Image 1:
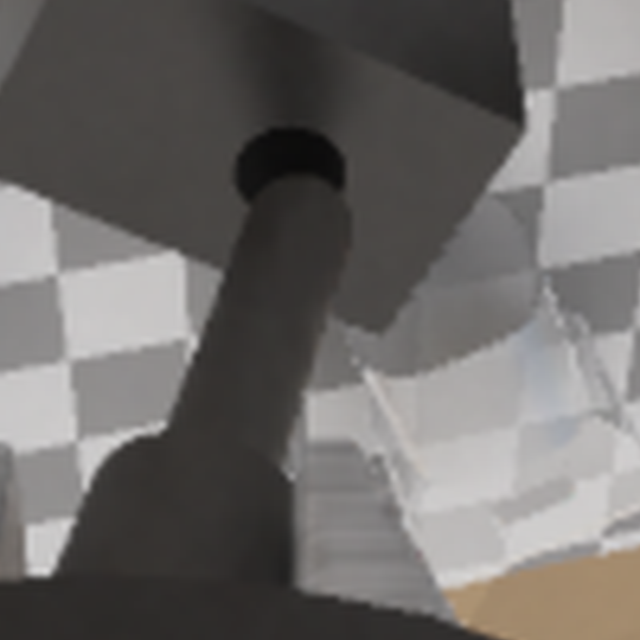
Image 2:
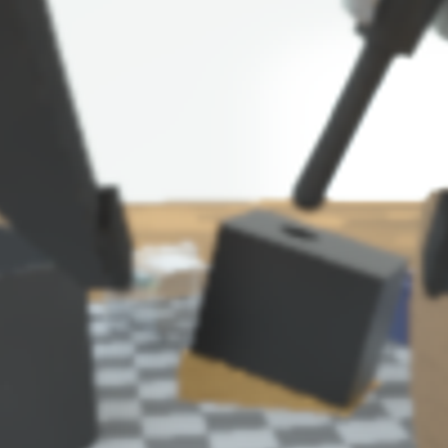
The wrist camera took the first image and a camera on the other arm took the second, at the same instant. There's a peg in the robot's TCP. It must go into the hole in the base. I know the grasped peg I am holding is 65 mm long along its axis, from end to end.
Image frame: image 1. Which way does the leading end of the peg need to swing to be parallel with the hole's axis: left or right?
Left
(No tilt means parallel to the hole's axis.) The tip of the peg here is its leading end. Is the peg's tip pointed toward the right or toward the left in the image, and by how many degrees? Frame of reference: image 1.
Toward the right, 10°
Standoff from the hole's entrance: 5.9 mm
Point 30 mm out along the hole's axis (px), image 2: (331, 112)
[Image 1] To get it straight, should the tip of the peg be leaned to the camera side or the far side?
Lean it 5° to the camera side.
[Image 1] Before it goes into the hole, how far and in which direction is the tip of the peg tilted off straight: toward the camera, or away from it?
5° away from the camera
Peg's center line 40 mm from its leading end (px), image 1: (208, 493)
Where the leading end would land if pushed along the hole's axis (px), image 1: (308, 161)
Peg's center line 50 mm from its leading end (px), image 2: (396, 18)
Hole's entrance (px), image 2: (299, 233)
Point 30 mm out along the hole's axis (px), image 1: (290, 403)
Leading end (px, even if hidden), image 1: (308, 202)
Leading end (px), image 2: (300, 209)
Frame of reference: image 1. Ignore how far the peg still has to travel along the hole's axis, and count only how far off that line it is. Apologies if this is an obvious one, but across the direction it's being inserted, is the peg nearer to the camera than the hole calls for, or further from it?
nearer
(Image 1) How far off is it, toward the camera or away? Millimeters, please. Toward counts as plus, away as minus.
+1.3 mm
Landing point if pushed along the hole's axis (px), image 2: (294, 233)
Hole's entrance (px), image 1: (290, 174)
